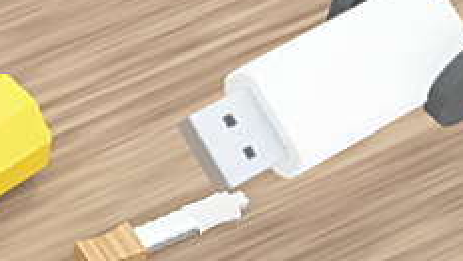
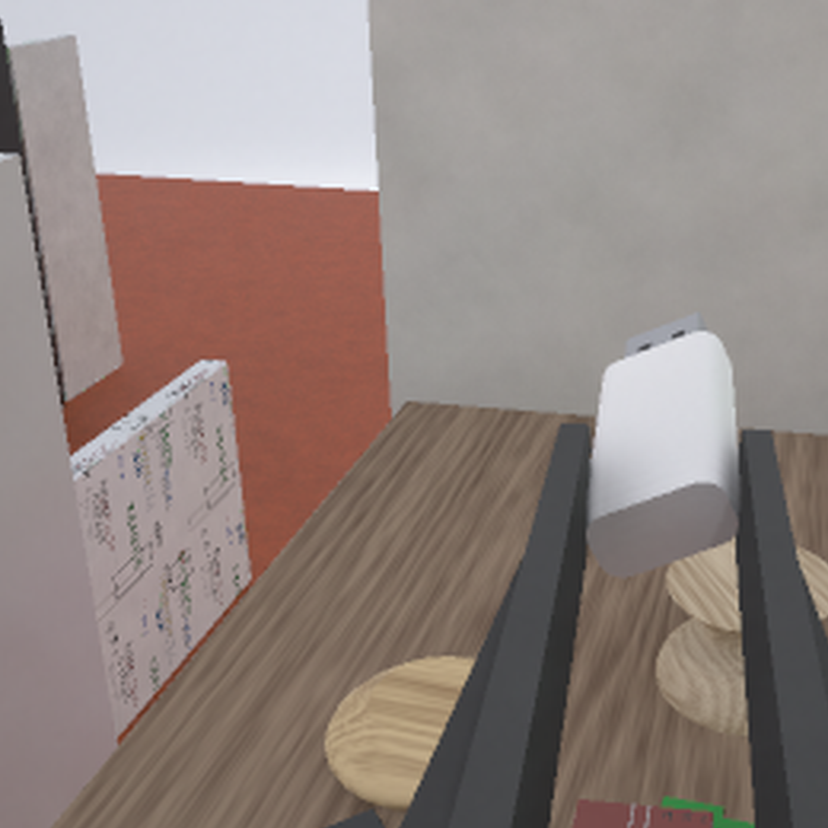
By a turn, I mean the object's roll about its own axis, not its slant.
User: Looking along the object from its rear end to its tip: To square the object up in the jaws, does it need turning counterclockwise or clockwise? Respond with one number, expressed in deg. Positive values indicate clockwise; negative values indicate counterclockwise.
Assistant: 25

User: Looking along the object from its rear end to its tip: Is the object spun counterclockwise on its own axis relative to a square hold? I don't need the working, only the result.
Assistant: Yes

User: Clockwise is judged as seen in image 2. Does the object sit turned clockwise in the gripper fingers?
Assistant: No

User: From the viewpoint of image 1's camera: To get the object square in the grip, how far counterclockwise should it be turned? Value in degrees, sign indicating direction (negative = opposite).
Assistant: 25
